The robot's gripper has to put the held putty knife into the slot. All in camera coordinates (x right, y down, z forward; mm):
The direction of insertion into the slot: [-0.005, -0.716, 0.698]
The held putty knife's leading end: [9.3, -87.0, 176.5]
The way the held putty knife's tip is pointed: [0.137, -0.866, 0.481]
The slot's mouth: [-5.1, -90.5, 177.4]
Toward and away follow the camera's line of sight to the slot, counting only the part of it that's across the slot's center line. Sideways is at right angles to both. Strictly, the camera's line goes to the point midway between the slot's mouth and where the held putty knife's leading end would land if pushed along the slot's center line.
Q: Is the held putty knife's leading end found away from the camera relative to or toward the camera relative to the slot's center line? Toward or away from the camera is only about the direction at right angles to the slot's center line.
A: away
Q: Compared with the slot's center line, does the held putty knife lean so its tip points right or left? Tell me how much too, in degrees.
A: right, 9°
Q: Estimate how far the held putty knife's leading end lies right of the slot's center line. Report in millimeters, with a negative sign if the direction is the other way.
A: 14.3
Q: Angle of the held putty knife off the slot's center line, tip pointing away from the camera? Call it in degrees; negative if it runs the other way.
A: -15
